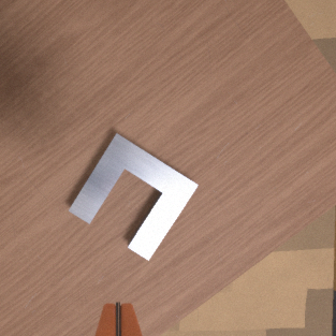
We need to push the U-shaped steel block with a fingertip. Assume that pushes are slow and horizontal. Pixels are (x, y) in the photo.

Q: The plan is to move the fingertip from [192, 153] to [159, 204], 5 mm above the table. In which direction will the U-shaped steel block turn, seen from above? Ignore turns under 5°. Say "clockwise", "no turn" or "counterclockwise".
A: clockwise
